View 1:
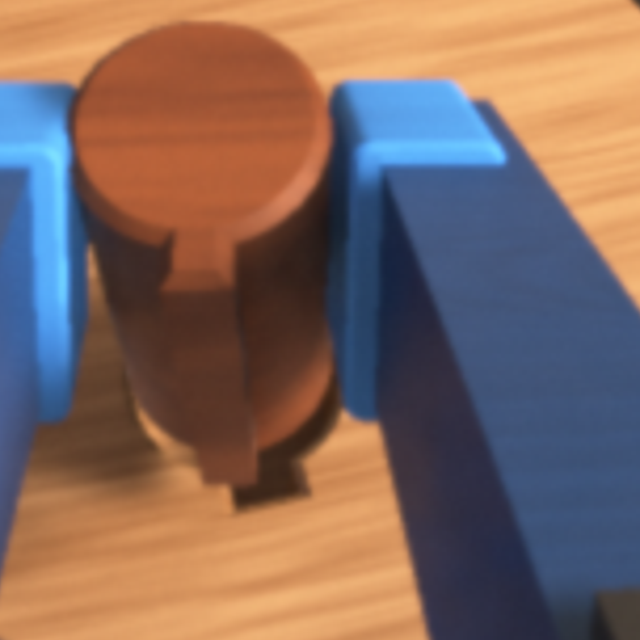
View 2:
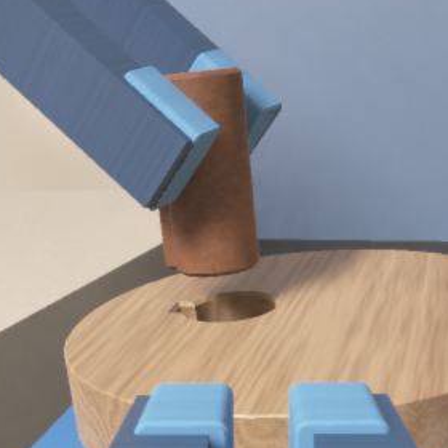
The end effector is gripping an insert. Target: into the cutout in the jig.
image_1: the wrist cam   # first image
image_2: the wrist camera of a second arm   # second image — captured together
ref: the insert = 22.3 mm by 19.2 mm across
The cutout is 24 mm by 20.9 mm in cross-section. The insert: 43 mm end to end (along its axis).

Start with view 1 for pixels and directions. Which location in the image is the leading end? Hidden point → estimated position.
[229, 362]
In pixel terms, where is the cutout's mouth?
[235, 376]
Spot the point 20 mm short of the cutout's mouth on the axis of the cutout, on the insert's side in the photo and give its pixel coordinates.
[235, 284]
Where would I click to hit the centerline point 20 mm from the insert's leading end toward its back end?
[216, 269]
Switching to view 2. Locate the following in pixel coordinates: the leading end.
[218, 268]
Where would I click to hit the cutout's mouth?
[230, 306]
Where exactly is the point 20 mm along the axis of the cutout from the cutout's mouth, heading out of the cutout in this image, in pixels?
[222, 221]
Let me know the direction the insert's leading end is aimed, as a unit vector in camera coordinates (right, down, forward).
[0.11, 0.94, 0.33]
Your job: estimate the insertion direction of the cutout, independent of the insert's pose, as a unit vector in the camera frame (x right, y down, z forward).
[0.11, 0.92, 0.38]
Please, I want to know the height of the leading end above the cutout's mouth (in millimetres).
9
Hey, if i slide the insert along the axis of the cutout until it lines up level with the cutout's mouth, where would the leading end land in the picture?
[222, 304]
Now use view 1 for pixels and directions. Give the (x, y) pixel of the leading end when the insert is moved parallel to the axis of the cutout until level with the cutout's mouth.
[229, 399]
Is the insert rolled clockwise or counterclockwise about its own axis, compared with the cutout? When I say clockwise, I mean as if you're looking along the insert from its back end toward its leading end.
Clockwise
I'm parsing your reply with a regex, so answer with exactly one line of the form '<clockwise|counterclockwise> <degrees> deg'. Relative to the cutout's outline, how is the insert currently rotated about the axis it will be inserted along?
clockwise 13 deg
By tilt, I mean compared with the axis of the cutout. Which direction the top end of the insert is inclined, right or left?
It is inclined to the left.
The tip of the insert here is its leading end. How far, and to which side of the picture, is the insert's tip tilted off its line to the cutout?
3° to the right
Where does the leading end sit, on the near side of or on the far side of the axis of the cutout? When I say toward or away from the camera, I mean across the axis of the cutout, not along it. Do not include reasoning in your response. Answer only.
Near side
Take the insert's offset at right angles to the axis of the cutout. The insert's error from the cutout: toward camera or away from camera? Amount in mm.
Toward camera, 3 mm.
